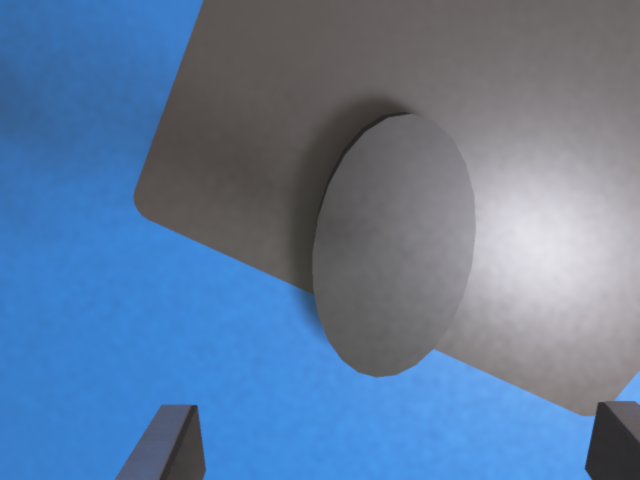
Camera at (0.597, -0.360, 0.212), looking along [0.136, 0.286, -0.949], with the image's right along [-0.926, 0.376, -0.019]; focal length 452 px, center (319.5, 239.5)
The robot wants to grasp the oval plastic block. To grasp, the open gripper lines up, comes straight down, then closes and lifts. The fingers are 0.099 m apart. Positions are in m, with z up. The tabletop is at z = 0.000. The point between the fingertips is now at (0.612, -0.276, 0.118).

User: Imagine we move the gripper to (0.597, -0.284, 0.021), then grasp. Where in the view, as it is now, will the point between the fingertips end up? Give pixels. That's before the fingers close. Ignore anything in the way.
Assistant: (392, 255)

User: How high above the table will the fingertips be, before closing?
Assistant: 0.021 m

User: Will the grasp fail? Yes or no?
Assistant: Yes
